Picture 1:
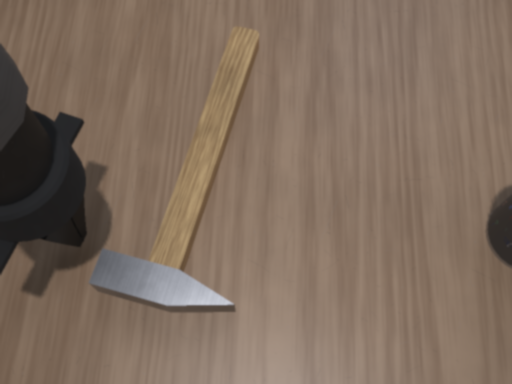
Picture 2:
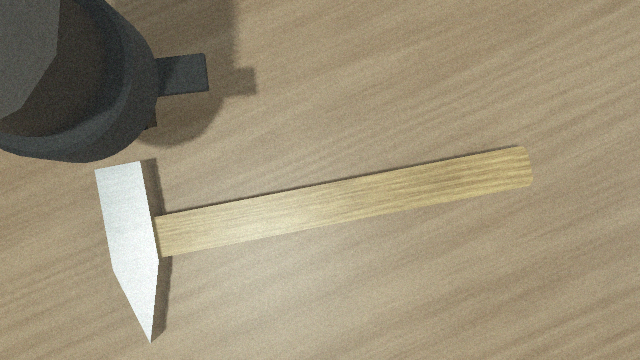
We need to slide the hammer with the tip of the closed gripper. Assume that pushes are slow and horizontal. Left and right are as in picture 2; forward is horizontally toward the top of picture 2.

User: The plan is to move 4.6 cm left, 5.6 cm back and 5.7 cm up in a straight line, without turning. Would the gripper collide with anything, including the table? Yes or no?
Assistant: No
